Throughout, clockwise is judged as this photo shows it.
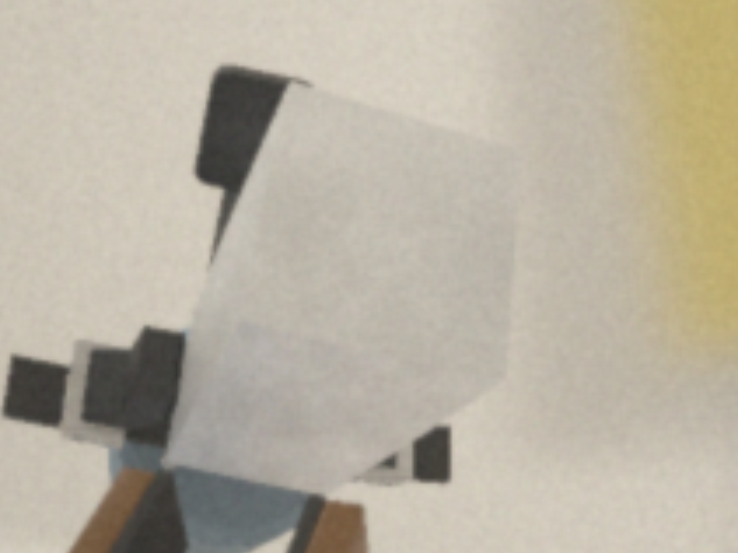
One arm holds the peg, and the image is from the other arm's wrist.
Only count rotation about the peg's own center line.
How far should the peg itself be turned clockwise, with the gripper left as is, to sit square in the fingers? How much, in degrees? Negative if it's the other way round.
-4
